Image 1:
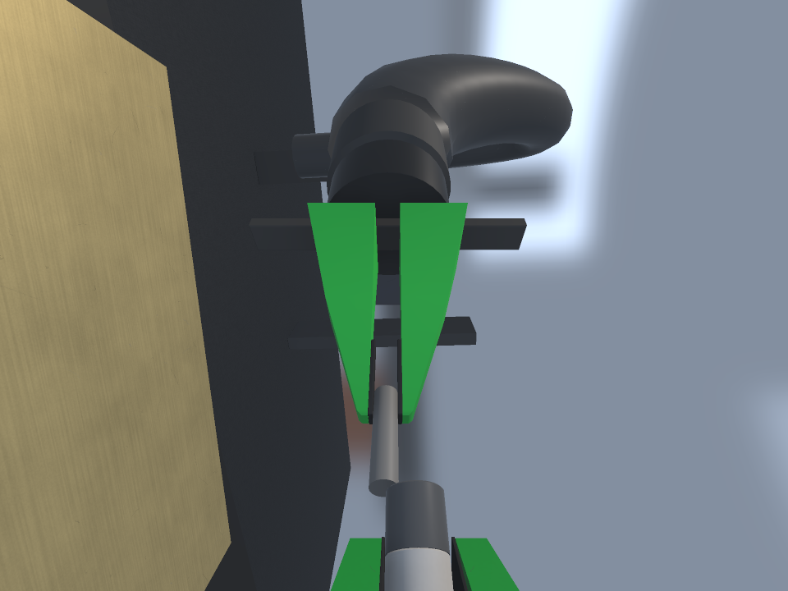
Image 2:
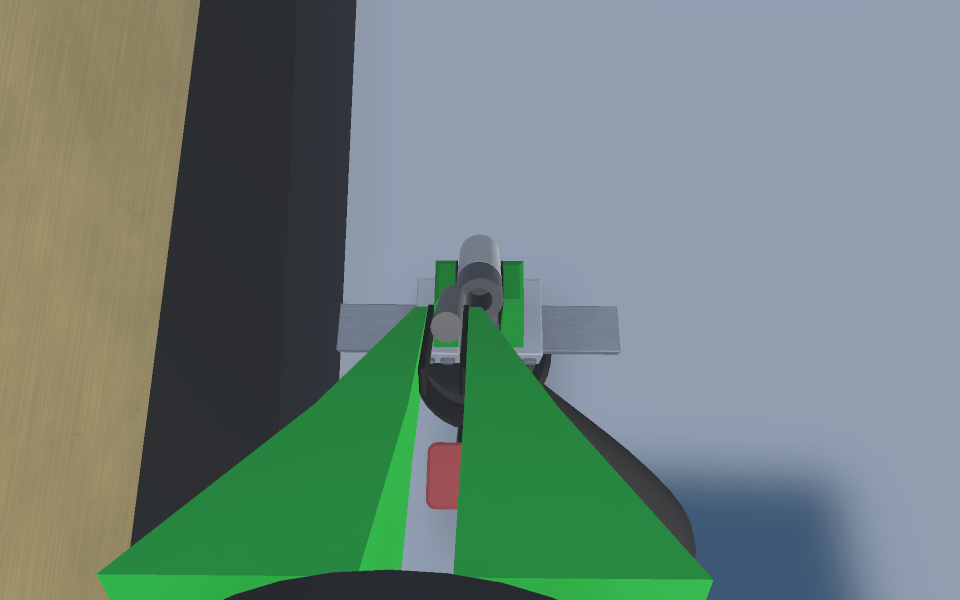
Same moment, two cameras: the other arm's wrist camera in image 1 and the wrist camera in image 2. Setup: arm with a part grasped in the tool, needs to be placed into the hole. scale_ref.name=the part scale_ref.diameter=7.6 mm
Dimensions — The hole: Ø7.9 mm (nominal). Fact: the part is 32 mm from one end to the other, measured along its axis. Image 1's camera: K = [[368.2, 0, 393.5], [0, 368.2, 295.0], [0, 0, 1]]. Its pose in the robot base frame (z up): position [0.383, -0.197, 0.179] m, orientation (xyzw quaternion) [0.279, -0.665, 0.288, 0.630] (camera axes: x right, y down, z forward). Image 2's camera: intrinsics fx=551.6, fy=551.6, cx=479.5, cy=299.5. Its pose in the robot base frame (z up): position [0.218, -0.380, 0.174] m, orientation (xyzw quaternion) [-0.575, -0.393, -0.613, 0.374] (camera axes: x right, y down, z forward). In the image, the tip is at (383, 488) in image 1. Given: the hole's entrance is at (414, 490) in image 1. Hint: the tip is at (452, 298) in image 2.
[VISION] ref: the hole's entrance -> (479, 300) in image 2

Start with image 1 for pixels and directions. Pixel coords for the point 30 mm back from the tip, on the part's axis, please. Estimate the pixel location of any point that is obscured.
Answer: (385, 398)
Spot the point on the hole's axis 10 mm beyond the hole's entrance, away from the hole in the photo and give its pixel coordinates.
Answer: (413, 450)
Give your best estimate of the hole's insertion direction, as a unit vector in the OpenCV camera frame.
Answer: [0.00, 0.68, -0.73]
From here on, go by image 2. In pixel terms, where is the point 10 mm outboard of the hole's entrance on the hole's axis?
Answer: (479, 314)
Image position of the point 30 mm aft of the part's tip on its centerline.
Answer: (447, 325)
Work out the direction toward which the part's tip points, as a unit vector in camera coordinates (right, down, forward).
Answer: [0.00, -0.22, 0.98]
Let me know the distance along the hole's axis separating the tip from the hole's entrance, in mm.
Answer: 0.9 mm
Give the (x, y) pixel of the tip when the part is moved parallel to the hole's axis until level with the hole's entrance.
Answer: (453, 297)
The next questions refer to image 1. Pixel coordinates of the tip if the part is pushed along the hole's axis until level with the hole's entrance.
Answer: (383, 492)
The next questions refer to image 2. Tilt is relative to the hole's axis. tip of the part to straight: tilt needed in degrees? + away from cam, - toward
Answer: -12°
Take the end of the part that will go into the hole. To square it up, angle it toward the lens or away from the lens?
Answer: Toward the lens
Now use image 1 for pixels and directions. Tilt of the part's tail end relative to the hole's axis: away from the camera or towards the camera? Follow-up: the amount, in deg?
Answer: away, 12°
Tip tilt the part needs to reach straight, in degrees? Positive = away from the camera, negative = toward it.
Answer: +12°
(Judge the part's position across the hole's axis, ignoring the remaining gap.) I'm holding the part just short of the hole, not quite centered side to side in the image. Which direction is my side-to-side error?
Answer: Leftward.
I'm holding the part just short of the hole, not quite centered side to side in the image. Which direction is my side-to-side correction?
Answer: Rightward.
